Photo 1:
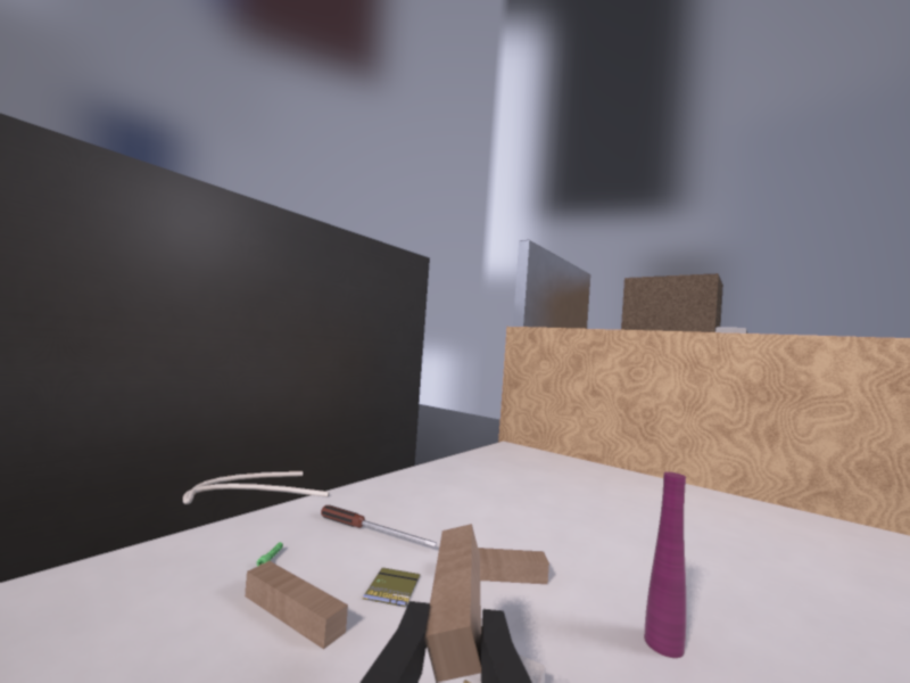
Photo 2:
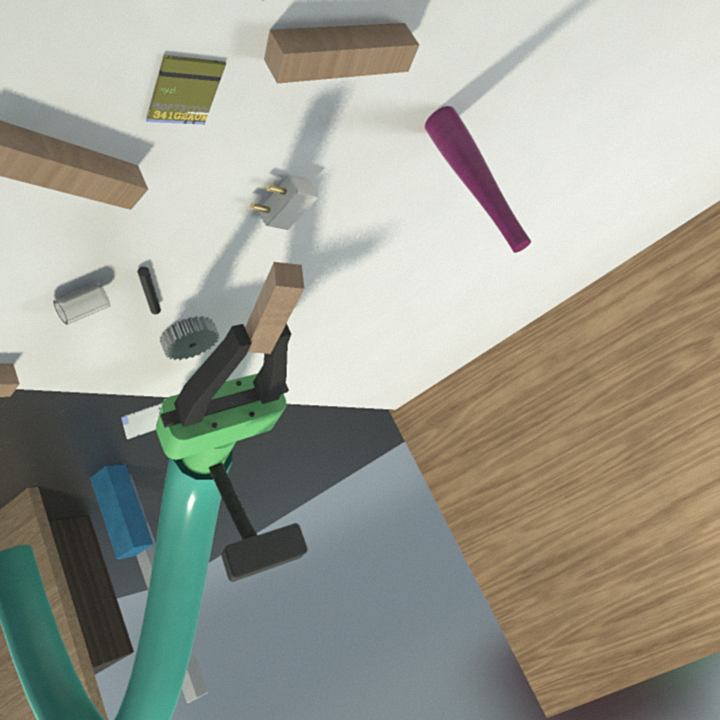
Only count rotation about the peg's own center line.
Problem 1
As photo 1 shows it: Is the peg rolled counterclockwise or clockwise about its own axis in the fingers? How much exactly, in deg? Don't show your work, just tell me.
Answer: 19 degrees counterclockwise
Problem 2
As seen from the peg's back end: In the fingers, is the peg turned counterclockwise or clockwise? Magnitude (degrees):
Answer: 19 degrees counterclockwise
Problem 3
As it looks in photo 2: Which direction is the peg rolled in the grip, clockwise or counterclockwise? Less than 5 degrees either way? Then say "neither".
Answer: clockwise
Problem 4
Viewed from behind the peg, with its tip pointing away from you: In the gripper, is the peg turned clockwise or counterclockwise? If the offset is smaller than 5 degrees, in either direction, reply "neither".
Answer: counterclockwise
